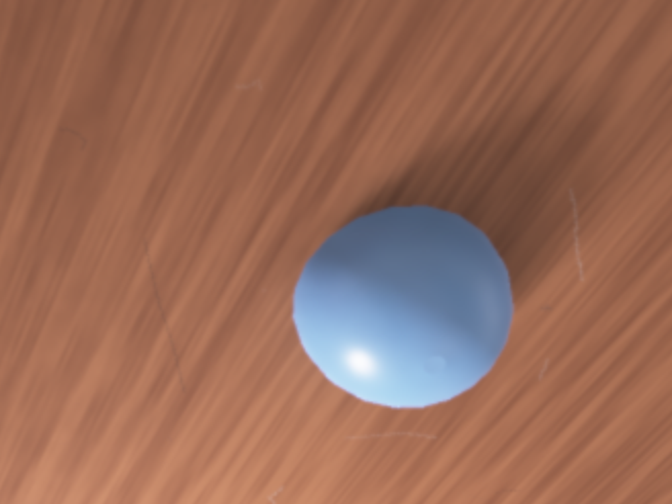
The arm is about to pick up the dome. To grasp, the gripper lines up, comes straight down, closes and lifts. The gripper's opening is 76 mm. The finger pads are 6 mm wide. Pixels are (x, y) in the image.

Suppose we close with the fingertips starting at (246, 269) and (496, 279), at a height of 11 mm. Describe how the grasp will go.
A finger hits the dome on the way in.
